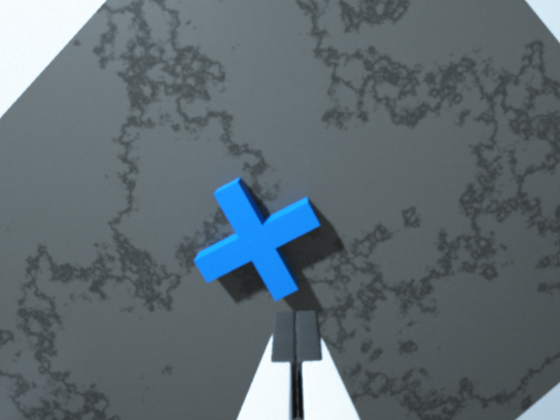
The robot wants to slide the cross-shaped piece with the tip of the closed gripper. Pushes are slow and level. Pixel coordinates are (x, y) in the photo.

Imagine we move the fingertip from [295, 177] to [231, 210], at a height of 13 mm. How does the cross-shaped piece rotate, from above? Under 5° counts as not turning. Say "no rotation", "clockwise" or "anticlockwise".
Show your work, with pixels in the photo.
In the photo, it goes mostly left.
The center of mass is at [257, 239].
The push's line passes above the center of mass.
Pushing left, above the center of mass, turns it counterclockwise.
Answer: anticlockwise
